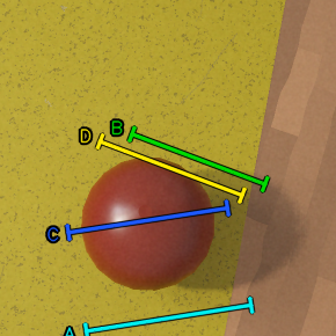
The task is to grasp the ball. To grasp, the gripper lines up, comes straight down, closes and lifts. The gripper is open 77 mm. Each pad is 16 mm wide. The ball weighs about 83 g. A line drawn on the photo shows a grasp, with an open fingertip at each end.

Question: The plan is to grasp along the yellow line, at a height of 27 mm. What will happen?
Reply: A finger catches its edge, and pushes it aside.
